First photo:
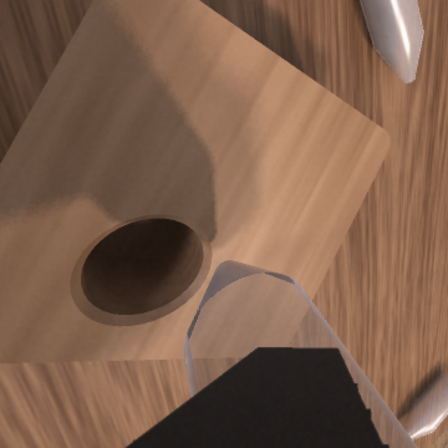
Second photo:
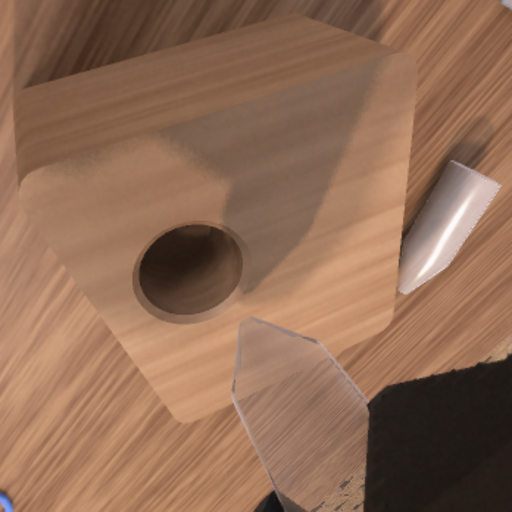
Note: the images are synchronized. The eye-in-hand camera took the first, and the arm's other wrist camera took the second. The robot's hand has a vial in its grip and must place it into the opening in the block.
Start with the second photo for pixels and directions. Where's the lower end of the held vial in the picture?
(249, 326)
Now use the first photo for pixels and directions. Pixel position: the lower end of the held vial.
(227, 271)
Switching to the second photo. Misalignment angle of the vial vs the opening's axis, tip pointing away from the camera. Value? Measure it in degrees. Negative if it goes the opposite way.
6
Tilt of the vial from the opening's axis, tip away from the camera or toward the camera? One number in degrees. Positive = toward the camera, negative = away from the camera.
-6
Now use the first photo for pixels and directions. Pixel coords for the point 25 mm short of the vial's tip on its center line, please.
(252, 330)
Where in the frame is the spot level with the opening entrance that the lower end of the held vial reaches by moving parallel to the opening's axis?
(217, 253)
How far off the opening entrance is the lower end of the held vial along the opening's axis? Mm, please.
10.0 mm
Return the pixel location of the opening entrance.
(148, 270)
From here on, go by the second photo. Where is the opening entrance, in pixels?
(196, 277)
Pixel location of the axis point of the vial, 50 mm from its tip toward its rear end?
(331, 457)
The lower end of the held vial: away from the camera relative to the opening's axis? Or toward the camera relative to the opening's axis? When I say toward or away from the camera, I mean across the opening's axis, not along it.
away
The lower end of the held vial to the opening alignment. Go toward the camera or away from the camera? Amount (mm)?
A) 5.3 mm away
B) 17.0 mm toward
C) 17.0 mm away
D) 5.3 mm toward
B
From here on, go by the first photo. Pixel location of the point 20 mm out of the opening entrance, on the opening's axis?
(160, 318)
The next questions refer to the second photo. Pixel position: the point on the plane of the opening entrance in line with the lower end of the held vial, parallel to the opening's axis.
(237, 306)
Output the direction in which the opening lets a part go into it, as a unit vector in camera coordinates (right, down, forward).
[-0.44, -0.67, 0.60]
